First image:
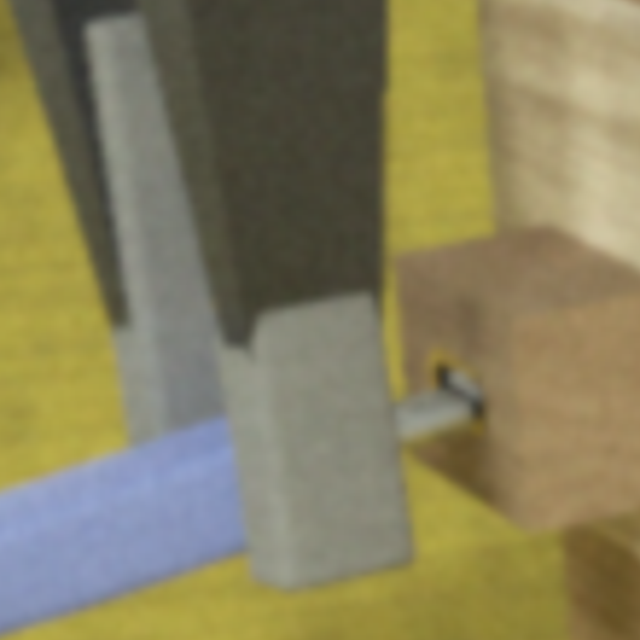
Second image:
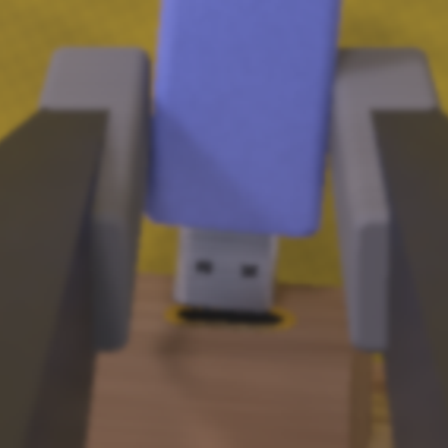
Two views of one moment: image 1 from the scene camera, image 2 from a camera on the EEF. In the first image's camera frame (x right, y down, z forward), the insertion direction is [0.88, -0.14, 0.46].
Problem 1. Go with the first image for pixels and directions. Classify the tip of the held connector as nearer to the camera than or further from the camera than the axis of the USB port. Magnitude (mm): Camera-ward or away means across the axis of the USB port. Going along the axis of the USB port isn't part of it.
0 mm

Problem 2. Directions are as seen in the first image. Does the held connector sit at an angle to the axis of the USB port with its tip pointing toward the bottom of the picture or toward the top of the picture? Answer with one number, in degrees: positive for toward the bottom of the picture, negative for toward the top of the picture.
-7

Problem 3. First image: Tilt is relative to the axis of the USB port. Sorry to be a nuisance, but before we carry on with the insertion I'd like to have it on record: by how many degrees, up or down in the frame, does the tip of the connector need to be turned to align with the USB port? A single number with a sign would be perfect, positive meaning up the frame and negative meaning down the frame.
-7°

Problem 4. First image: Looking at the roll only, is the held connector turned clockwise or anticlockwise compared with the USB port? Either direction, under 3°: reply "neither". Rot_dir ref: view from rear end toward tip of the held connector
Anticlockwise

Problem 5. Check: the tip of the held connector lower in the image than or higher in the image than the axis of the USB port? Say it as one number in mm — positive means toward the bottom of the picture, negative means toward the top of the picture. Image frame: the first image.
1

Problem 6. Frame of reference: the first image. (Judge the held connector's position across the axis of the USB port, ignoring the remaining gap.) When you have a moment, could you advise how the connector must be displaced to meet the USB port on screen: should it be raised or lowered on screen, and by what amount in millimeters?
Raised, 1 mm

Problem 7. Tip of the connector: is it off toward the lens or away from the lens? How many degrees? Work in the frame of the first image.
Toward the lens, 6°
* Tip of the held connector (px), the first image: (456, 406)
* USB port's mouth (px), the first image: (459, 390)
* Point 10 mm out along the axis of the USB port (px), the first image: (329, 418)
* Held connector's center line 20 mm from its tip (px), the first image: (194, 497)
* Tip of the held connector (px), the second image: (223, 305)
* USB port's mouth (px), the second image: (229, 317)
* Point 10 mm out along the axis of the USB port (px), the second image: (229, 199)
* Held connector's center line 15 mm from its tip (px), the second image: (240, 122)
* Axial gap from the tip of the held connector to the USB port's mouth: 1 mm
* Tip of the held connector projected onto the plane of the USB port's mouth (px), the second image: (223, 312)
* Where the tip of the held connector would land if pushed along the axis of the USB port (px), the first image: (464, 405)

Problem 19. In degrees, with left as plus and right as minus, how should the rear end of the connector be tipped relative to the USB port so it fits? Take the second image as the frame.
+5°
